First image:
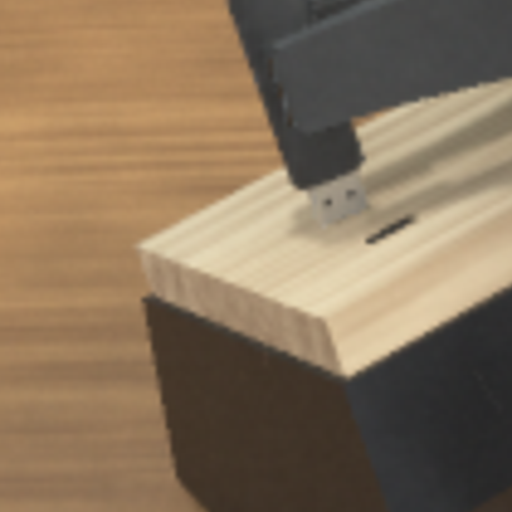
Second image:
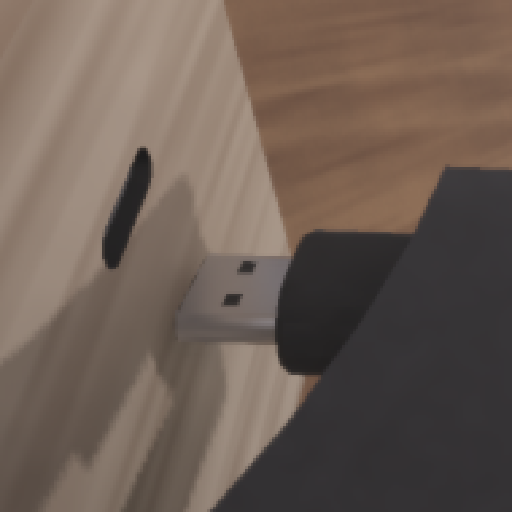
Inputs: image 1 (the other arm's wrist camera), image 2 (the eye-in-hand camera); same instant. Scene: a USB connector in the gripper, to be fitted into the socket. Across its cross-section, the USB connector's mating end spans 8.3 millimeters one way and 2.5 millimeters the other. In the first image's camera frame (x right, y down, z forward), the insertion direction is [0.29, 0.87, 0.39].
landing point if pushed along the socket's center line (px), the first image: (346, 222)
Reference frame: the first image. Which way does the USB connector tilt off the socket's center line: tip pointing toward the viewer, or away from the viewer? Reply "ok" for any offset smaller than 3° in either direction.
ok
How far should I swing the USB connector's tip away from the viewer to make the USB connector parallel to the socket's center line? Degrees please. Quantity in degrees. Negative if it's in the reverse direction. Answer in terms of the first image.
0.0
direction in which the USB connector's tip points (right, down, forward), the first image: [0.29, 0.87, 0.39]
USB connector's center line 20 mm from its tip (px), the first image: (301, 94)
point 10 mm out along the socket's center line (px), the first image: (370, 168)
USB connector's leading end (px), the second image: (192, 296)
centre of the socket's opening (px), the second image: (128, 206)
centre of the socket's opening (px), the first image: (391, 229)
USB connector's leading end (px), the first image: (344, 216)
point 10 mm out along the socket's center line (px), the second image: (295, 213)
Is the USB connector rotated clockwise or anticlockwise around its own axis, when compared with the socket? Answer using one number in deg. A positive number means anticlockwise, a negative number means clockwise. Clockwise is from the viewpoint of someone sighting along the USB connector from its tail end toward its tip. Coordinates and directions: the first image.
-15.3
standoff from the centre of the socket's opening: 1 mm
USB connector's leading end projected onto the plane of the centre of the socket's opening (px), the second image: (177, 295)
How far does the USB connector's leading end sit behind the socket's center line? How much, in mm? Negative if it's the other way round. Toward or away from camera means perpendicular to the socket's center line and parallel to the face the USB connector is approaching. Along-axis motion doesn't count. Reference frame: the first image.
9
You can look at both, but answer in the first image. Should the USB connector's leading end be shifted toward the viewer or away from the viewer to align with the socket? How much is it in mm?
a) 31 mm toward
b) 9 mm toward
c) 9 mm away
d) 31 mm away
b
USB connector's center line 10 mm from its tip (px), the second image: (340, 301)
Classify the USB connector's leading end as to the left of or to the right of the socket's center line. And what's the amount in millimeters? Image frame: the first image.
left, 6 mm
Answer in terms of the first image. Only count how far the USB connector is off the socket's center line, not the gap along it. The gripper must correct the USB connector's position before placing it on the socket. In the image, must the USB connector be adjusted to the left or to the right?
To the right
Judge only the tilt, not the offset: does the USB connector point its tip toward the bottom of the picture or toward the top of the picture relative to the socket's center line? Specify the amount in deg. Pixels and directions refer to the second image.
0.0°
